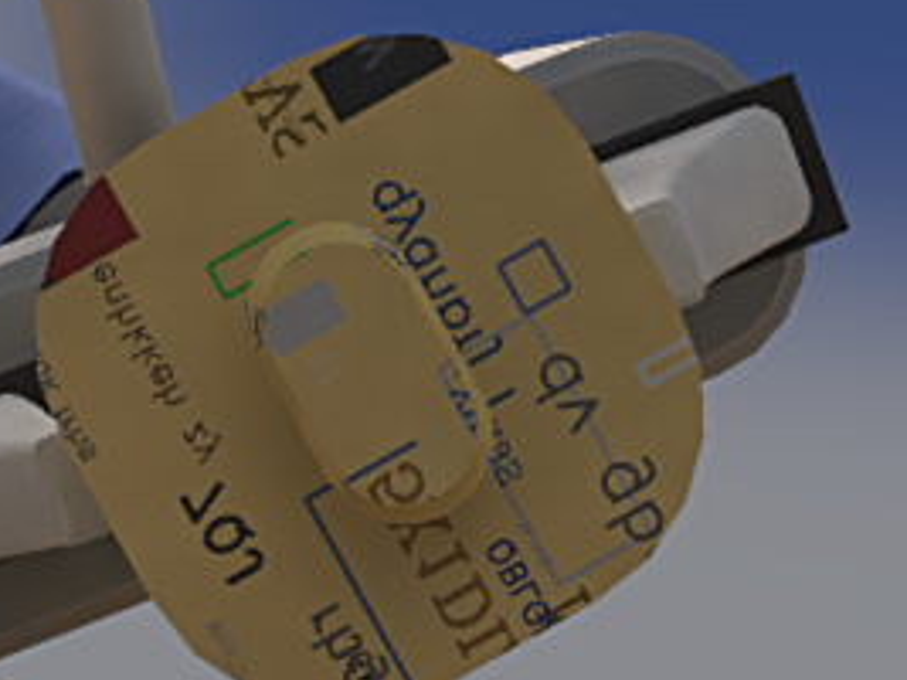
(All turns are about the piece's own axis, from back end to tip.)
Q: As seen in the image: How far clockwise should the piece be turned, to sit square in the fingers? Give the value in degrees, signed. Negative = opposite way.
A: 8
